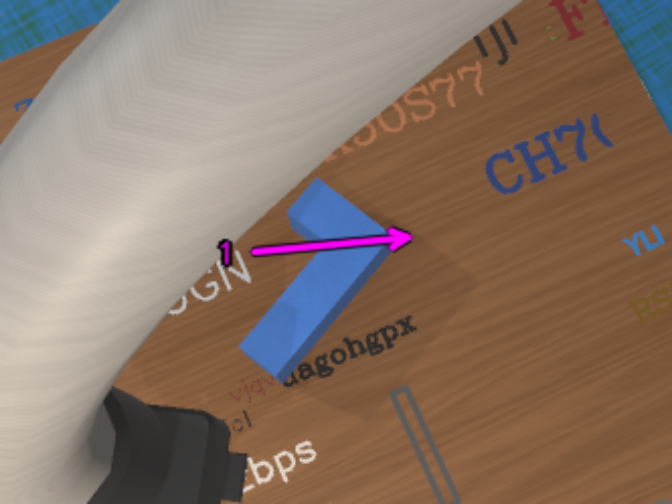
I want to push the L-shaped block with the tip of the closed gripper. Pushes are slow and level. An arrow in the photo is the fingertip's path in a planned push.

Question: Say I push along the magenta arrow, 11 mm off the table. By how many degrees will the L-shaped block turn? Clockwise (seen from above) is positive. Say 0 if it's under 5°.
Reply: 58
